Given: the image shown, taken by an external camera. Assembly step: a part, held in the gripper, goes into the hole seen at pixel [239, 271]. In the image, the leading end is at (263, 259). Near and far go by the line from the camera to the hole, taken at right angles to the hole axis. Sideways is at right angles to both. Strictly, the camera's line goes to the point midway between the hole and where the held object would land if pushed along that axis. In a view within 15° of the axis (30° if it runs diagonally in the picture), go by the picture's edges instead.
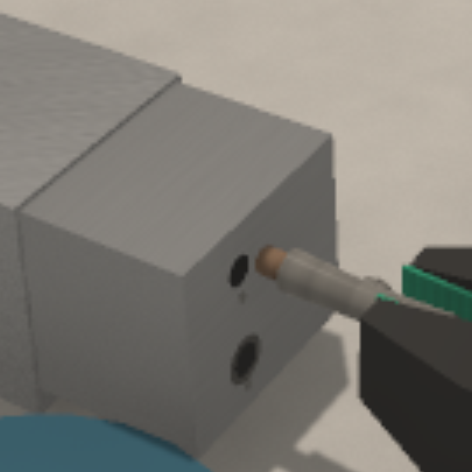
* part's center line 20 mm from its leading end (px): (354, 297)
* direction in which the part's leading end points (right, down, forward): [-0.82, -0.21, 0.53]
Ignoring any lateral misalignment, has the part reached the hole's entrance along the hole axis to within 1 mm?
yes
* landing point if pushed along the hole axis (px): (262, 258)
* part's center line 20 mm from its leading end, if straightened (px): (356, 295)
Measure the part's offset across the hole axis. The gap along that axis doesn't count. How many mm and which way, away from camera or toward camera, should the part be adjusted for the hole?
7 mm toward the camera.
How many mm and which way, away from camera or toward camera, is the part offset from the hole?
7 mm away from the camera.
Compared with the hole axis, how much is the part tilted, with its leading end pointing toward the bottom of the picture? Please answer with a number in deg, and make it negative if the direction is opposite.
-2
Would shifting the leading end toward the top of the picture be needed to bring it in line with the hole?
no
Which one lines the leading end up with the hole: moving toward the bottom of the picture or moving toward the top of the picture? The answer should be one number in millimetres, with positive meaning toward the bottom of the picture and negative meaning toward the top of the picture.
3
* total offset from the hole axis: 7 mm
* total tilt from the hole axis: 2°
